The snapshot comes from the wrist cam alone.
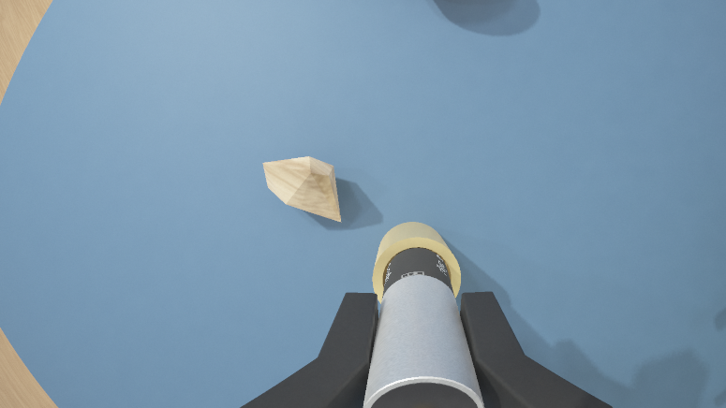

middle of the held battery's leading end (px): (417, 276)

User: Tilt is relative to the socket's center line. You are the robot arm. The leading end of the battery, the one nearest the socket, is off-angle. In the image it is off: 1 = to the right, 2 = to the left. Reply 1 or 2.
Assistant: 1

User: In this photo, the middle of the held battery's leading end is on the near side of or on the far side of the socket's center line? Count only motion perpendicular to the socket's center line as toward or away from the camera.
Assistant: near side
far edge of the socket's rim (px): (422, 311)
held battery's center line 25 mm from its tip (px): (418, 309)
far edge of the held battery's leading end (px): (422, 303)
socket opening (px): (417, 280)
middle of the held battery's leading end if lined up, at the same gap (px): (417, 281)
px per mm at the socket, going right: 2.9
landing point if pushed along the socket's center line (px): (417, 275)

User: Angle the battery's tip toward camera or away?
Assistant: away
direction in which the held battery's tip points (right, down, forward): [0.00, -0.05, 1.00]
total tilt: 6°
